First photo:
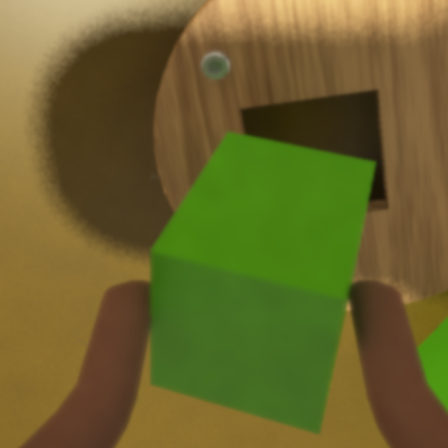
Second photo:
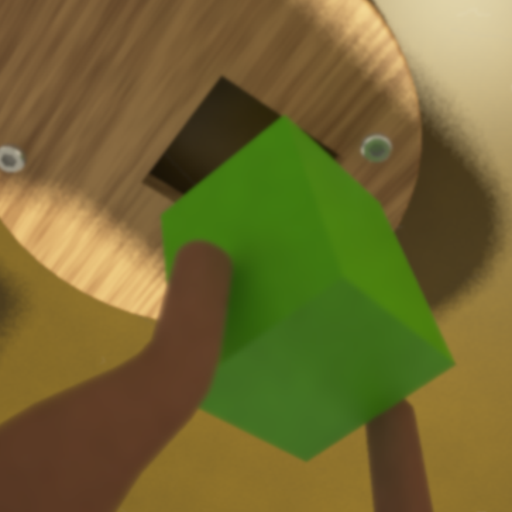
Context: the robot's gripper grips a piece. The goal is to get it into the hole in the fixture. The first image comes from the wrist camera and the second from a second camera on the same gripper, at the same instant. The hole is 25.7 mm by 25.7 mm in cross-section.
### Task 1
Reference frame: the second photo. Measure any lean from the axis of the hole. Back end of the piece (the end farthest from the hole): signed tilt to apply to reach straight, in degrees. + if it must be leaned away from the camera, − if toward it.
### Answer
-6°
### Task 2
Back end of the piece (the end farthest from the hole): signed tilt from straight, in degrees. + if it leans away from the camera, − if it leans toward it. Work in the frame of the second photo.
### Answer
6°
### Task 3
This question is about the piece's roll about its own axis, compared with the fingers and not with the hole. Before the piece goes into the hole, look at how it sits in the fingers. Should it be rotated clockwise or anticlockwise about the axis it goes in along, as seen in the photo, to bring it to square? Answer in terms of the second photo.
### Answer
It should be rotated anticlockwise.
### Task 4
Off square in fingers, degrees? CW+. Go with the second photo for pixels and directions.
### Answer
+4°
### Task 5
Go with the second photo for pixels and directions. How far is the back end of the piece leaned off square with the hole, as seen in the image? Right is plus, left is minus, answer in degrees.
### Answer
15°
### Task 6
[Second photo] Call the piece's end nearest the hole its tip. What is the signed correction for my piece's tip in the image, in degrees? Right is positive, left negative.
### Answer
15°
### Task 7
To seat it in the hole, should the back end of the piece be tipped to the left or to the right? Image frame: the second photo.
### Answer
left
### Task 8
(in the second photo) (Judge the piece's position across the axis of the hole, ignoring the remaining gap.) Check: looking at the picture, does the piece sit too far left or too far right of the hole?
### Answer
Too far right
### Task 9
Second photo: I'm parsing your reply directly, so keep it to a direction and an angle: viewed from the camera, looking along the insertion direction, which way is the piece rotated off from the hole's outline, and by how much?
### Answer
clockwise 14°
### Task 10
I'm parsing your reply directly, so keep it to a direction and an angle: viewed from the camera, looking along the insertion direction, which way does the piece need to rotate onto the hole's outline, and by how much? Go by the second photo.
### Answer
counterclockwise 14°
